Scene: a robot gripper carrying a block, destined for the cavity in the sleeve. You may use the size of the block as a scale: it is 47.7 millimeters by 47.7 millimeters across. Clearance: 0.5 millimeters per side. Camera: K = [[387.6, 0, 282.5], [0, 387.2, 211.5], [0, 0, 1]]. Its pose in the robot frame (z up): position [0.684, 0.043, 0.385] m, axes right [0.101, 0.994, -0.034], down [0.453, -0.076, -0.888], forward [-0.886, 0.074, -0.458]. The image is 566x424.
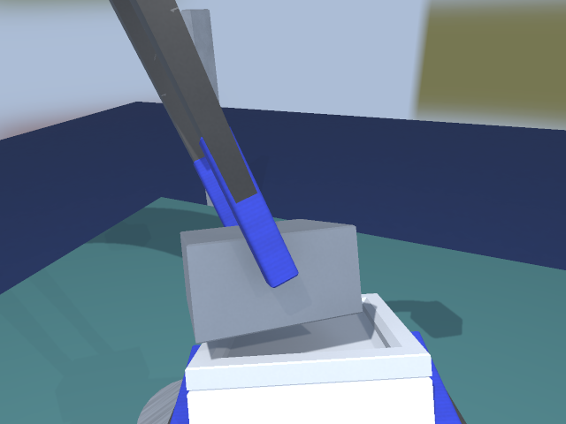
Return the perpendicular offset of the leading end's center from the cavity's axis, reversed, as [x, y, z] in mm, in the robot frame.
[-2.1, 13.1, -1.0]
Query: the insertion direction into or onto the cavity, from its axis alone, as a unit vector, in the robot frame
[0.43, 0.00, -0.90]
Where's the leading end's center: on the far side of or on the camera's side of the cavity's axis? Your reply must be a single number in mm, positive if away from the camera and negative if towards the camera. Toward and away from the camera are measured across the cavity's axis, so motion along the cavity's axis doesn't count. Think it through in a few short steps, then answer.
Leading end at (263, 306), cavity at (303, 322)
Gap along the axis ≈ 7.4 mm
Pushed straight in, it lands at (265, 328)
Its miss has a component of 2.9 px towards the camera
Scale that way ≈ 0.96 px/mm
Offset = 2.9 / 0.96 = 3.0 mm
So: -3.0
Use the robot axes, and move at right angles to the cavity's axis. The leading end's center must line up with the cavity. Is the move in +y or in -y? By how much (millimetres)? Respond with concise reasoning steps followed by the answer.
Move right ≈ 13.0 mm, along [0.05, 1.00, 0.02]
Move away from the camera ≈ 3.0 mm, along [-0.90, 0.06, -0.43]
y: 13.0 × 1.0 + 3.0 × 0.06 = 13.2 mm
So: +y, 13.2 mm
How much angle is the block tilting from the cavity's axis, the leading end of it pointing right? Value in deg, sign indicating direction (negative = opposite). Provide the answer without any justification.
1
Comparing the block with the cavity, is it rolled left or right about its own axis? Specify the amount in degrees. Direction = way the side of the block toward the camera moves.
right, 18°
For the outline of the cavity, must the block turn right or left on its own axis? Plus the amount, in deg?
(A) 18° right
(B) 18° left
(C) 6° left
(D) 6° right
B
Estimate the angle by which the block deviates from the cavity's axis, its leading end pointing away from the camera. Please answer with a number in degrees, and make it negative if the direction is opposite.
1
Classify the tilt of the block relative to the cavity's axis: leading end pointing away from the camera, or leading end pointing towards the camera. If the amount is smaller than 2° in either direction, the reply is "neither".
neither
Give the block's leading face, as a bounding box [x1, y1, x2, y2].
[188, 282, 360, 344]
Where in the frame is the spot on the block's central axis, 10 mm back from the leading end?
(261, 276)
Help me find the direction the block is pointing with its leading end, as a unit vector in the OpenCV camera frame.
[0.09, 1.00, 0.05]
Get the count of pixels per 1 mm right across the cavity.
2.9
